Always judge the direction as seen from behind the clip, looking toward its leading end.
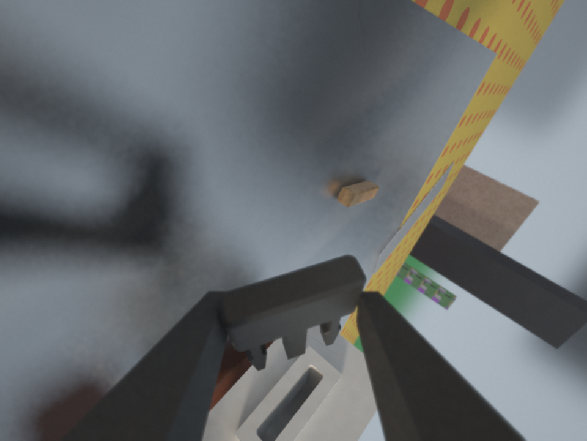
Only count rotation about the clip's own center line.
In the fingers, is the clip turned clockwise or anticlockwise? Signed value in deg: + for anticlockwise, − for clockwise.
19.1
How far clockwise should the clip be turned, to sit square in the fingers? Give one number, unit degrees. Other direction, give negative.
19.1
